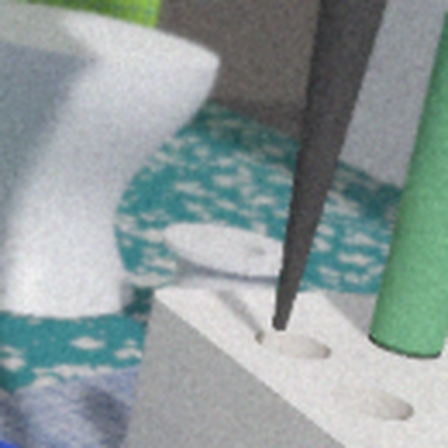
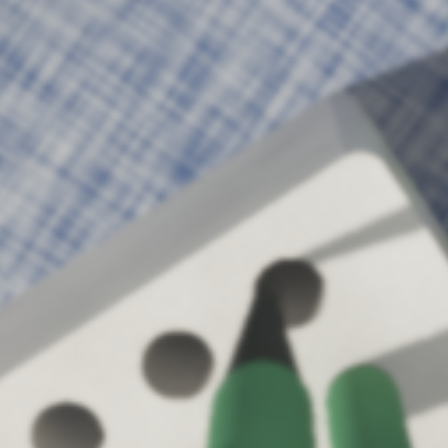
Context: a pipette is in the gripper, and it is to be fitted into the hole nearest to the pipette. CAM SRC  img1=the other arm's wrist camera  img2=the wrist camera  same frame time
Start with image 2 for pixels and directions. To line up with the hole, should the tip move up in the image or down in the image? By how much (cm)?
Down, 0.25 cm
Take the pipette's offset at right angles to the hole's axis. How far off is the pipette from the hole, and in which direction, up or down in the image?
2.5 mm up
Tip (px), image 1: (278, 328)
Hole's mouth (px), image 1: (293, 344)
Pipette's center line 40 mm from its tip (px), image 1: (347, 23)
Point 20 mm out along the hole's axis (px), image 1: (326, 199)
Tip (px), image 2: (264, 281)
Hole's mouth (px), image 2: (289, 293)
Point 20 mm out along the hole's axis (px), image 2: (291, 333)
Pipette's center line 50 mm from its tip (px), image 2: (262, 397)
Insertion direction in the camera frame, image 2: [-0.09, -0.22, 0.97]
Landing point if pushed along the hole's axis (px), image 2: (264, 276)
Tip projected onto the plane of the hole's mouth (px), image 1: (274, 349)
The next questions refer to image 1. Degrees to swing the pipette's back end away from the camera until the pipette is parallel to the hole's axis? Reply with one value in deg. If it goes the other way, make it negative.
0
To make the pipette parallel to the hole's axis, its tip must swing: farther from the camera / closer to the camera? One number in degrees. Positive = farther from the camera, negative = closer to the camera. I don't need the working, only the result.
0
